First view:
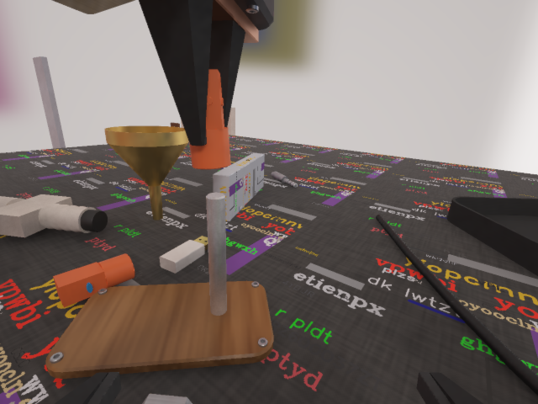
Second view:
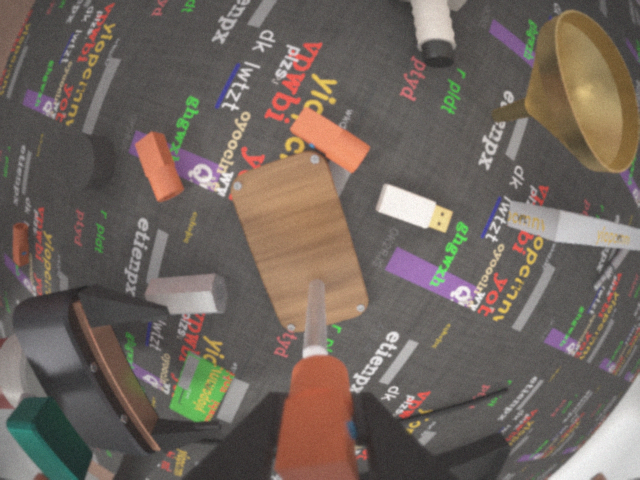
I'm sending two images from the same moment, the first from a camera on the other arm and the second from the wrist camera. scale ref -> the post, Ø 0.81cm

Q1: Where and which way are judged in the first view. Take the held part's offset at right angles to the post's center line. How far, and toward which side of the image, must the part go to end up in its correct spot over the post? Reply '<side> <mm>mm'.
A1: right 1mm
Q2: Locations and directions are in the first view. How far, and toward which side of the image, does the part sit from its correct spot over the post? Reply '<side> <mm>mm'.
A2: left 1mm
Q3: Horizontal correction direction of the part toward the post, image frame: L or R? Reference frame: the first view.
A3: R
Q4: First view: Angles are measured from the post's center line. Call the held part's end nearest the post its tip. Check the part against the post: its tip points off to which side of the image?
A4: Right
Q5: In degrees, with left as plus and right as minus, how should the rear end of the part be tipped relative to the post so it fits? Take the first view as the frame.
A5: -4°
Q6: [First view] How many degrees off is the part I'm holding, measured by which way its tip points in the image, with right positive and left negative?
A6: 4°
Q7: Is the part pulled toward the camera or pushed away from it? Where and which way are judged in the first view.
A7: pushed
